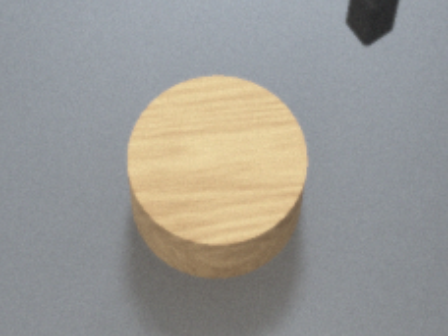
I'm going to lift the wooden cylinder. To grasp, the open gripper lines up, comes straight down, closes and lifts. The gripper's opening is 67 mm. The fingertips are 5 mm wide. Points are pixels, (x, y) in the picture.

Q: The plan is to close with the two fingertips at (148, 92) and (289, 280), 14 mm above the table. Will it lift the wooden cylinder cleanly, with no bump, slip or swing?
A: Yes.
